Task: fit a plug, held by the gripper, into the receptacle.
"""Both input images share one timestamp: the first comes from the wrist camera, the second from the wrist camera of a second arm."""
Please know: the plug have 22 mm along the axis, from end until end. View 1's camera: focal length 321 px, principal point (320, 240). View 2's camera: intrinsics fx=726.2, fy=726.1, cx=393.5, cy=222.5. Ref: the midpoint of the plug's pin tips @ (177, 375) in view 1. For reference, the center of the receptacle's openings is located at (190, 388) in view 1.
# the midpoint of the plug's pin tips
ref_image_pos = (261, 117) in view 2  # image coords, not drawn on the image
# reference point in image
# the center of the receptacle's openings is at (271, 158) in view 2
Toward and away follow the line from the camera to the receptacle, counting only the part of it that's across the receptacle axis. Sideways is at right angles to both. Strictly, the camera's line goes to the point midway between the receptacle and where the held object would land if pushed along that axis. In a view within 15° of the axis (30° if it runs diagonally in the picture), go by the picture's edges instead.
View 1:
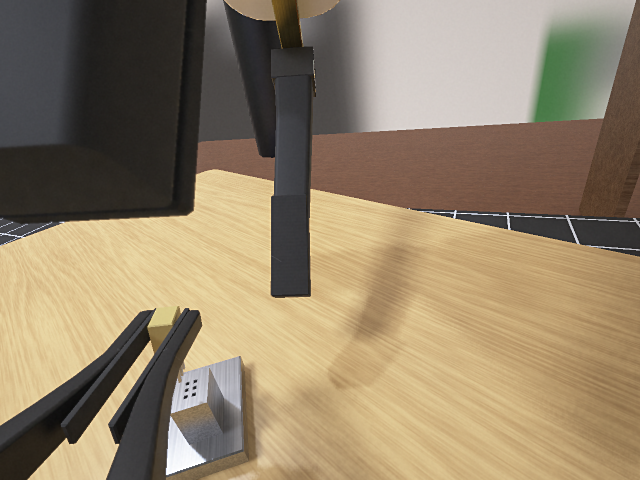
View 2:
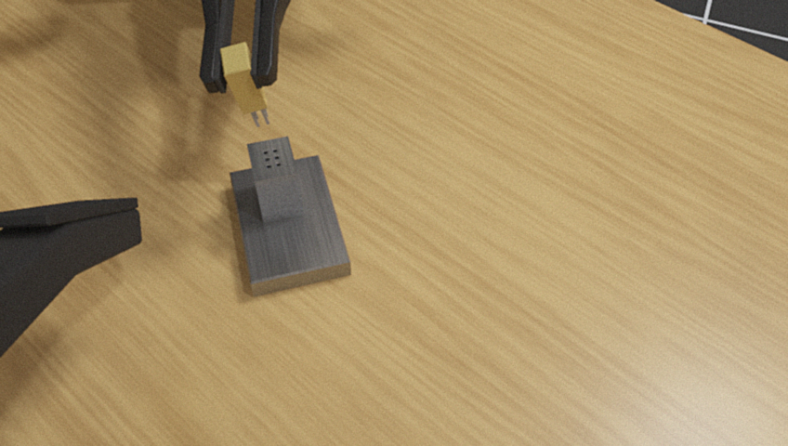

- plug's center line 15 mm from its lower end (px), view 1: (168, 334)
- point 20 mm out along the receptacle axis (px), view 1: (167, 345)
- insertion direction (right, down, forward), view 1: [0.15, 0.86, 0.49]
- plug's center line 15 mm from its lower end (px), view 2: (243, 77)
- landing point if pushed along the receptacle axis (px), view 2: (267, 148)
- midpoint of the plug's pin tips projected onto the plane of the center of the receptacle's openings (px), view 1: (190, 399)

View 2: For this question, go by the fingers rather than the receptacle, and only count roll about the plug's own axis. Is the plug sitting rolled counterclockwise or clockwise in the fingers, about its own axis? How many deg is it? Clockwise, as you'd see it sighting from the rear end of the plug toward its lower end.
counterclockwise, 11 degrees

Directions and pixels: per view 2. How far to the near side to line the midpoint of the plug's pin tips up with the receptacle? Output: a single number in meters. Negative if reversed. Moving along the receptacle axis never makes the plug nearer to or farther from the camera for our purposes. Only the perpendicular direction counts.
+0.004

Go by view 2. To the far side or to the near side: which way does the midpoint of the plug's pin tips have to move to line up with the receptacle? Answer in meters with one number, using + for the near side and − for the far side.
+0.004

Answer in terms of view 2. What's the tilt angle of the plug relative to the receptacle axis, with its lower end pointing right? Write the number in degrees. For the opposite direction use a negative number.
+10

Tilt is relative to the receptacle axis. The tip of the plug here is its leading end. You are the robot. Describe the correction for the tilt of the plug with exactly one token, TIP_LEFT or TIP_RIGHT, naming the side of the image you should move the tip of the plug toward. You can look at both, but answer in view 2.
TIP_LEFT

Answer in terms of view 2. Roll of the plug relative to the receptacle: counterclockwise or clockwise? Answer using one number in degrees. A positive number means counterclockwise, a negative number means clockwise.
-3

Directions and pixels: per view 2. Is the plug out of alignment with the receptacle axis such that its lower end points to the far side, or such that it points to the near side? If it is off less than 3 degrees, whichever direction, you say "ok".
far side

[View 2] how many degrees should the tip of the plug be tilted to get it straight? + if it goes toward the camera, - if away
+5°
